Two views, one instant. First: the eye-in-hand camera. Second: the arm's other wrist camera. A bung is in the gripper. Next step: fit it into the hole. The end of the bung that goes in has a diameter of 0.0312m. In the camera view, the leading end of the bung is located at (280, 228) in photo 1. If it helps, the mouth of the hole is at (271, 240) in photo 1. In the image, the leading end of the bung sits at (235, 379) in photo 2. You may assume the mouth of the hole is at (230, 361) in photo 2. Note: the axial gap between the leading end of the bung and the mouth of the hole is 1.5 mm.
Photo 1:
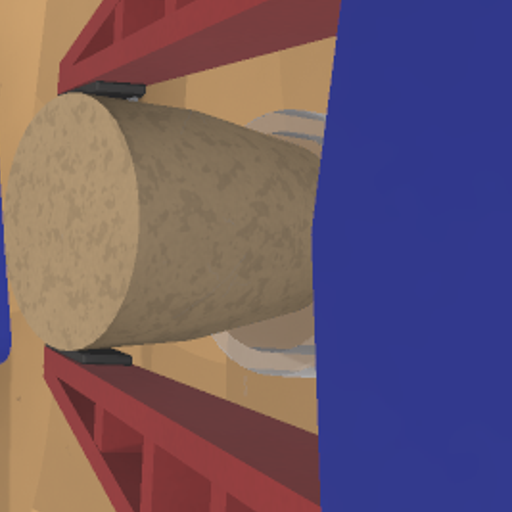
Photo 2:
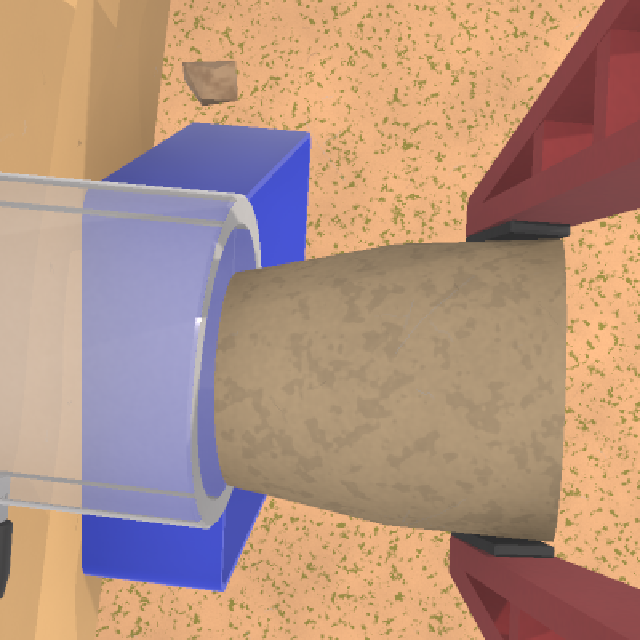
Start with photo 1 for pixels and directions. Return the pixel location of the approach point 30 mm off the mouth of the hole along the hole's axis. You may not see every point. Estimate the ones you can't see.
(96, 220)
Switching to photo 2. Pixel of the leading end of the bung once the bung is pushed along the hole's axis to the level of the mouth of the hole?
(222, 377)
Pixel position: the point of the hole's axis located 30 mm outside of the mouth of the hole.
(490, 389)
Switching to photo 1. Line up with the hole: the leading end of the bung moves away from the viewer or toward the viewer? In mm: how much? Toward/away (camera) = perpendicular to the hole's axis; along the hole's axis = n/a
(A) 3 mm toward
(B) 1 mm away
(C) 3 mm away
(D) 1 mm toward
C
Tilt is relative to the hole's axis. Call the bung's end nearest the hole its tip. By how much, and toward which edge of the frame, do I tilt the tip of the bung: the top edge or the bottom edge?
4° toward the bottom edge
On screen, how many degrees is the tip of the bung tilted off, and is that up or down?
4°, up
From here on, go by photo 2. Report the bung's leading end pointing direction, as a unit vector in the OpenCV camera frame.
[-0.99, -0.03, 0.12]
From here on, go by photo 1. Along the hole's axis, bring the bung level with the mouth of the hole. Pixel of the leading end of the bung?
(288, 228)
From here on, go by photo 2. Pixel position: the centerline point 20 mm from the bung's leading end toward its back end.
(413, 385)
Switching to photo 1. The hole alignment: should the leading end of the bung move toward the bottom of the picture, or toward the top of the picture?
down
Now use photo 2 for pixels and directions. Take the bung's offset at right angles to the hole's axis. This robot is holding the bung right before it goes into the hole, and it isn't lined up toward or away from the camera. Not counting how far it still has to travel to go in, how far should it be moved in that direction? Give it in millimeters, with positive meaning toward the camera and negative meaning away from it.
-3 mm
